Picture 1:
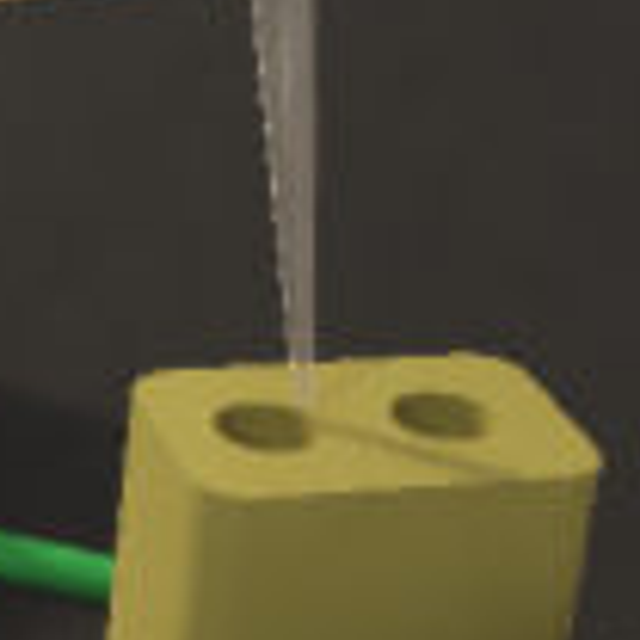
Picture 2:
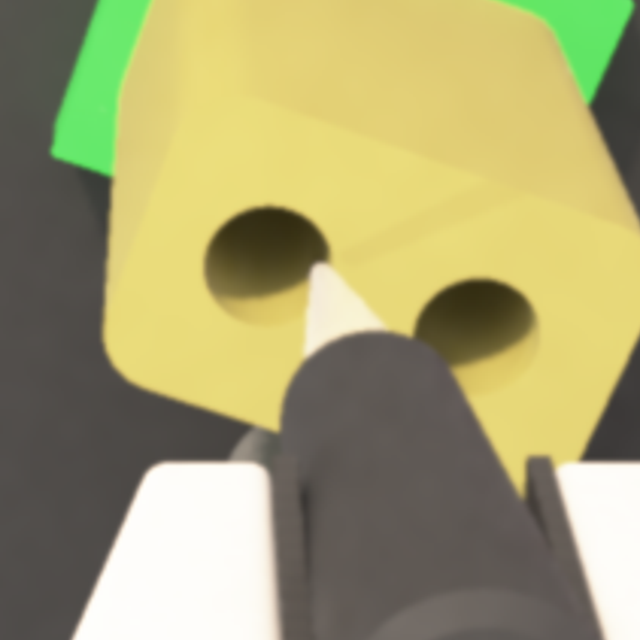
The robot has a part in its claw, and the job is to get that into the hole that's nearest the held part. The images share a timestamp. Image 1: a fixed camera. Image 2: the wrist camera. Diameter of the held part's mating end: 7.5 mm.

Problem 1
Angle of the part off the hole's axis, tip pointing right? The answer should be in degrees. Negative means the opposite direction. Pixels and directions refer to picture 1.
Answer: +10
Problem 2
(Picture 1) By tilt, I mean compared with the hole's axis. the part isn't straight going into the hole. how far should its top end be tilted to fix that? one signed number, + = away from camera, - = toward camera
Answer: -10°
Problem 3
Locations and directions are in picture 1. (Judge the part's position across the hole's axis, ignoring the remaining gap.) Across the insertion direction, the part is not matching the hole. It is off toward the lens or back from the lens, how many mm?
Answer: Back from the lens, 2.6 mm.
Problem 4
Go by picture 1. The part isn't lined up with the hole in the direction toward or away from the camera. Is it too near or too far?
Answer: Too far
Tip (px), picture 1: [303, 405]
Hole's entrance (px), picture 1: [267, 426]
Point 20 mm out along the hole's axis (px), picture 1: [294, 214]
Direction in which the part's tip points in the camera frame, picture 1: [0.07, 0.97, 0.25]
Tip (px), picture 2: [322, 273]
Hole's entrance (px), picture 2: [268, 266]
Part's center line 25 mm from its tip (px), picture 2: [341, 330]
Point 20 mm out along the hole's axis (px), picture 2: [277, 379]
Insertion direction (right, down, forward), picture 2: [0.00, -0.48, 0.88]
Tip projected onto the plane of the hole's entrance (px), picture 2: [321, 267]
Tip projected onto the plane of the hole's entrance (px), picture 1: [302, 417]
